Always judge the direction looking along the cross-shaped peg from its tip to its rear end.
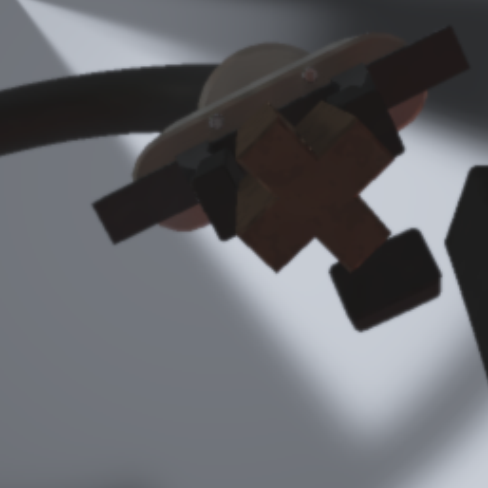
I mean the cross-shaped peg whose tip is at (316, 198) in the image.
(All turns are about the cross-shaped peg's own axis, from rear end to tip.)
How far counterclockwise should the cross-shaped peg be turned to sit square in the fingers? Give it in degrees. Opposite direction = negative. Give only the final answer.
-18.6
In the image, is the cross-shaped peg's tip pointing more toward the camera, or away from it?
toward
